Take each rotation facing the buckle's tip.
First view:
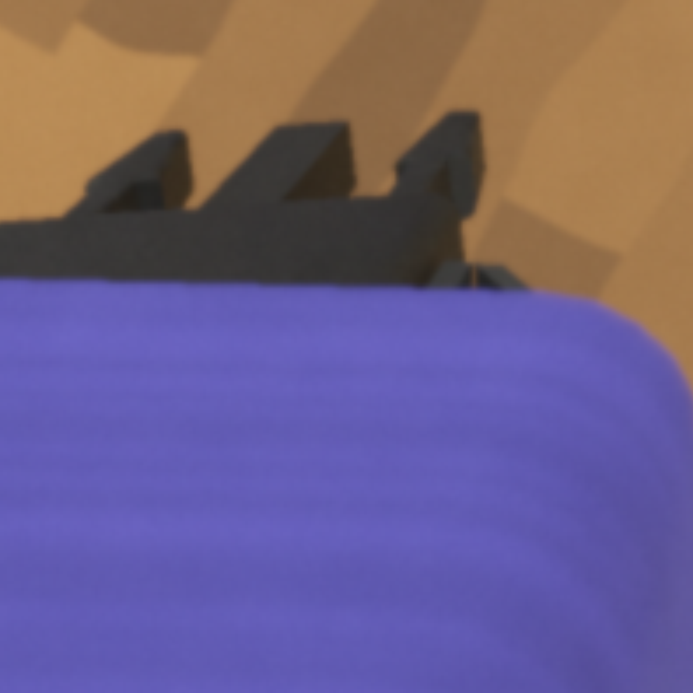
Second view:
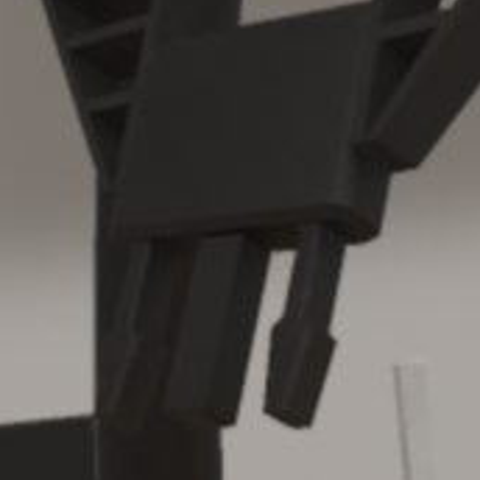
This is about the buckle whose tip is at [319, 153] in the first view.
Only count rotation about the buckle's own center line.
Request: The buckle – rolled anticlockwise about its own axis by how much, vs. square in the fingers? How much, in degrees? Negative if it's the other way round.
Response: -5
